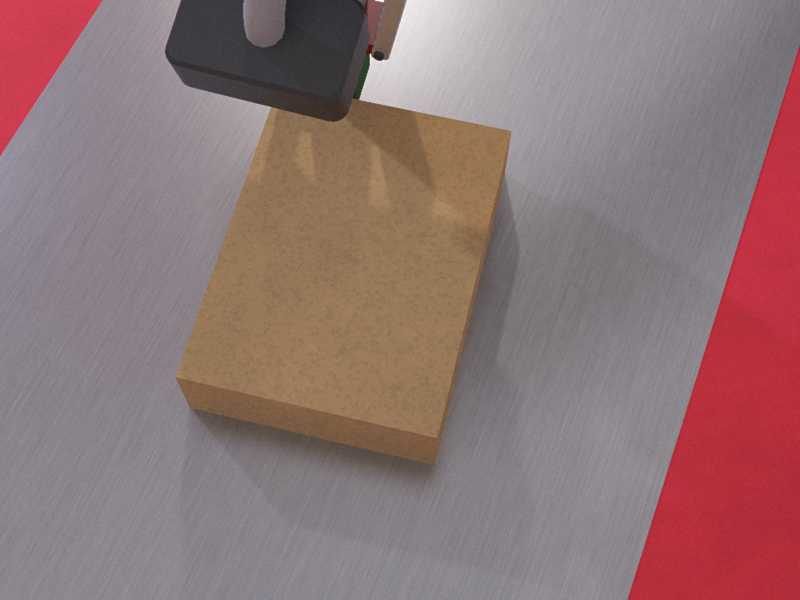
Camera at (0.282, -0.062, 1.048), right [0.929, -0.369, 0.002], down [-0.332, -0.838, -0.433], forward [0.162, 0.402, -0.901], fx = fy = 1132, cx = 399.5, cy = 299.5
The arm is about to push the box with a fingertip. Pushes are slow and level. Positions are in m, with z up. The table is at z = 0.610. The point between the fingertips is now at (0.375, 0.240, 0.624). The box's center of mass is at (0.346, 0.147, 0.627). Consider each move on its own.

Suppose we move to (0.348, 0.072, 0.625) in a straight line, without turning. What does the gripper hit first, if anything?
The box

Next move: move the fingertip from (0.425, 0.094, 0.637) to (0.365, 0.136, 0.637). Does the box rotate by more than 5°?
No.

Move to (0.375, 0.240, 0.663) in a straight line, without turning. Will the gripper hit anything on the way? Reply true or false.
false

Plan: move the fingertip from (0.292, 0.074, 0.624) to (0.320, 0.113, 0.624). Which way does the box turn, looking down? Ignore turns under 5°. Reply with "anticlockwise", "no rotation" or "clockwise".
no rotation

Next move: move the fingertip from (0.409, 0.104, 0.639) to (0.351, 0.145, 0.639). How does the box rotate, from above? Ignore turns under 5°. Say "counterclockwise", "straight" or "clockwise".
straight

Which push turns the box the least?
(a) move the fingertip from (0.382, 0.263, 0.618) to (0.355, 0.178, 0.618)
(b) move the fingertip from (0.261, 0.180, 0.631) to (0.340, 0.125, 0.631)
(a)

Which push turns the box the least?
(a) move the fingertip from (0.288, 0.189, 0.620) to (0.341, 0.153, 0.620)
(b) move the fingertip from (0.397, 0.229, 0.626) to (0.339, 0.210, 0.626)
(a)

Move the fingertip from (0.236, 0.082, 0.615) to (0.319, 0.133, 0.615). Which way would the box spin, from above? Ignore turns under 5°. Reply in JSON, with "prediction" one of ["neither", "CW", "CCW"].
{"prediction": "neither"}

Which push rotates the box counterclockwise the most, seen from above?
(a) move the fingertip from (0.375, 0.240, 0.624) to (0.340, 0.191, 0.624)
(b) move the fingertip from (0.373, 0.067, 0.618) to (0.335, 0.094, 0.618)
(a)

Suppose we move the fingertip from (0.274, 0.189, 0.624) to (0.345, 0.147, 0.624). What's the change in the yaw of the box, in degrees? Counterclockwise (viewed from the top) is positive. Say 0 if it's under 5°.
0

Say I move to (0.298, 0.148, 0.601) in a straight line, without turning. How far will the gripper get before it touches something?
About 0.009 m

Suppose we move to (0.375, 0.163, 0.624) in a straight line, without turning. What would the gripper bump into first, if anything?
The box

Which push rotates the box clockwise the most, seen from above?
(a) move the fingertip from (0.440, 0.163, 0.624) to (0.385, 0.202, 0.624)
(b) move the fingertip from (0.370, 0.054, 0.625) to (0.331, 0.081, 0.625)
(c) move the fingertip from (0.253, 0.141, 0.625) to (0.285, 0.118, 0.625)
(b)

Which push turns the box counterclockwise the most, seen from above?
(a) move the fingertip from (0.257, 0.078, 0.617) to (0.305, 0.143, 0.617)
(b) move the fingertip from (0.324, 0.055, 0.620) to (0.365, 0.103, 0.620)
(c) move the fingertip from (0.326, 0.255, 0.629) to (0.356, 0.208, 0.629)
(b)
